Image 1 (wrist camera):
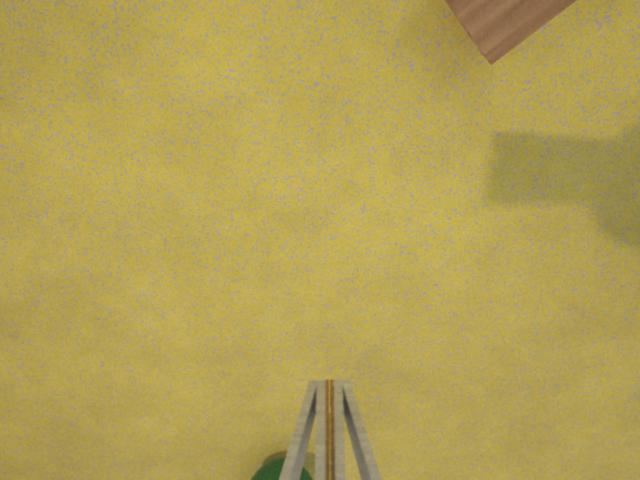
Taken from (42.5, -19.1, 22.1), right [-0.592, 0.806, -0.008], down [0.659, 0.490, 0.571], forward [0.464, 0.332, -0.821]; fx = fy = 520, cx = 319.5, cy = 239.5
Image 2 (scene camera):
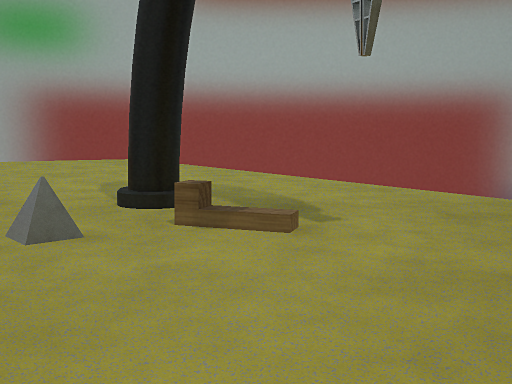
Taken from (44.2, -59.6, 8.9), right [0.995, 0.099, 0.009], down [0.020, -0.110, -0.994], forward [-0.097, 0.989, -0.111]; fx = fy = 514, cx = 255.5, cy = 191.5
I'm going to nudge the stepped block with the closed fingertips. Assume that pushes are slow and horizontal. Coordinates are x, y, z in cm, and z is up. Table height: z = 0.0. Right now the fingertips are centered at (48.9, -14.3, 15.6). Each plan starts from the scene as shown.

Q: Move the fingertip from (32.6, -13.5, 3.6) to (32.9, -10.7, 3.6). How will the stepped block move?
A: It slides, and turns clockwise by about 10° (seen from above).

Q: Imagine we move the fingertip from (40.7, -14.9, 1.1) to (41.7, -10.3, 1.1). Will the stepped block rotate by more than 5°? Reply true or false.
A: true

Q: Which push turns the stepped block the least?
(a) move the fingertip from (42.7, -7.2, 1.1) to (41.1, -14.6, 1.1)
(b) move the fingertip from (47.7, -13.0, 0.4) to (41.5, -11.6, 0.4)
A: (b)

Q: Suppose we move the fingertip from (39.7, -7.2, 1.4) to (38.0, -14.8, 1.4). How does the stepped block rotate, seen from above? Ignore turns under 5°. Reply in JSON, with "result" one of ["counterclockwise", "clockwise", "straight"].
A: {"result": "clockwise"}

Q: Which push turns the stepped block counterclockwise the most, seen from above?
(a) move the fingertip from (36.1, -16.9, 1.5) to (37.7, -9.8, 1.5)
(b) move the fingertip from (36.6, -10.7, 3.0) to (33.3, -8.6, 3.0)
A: (a)

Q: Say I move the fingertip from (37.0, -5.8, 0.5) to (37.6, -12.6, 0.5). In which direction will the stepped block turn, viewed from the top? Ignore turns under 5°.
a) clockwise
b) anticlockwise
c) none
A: a
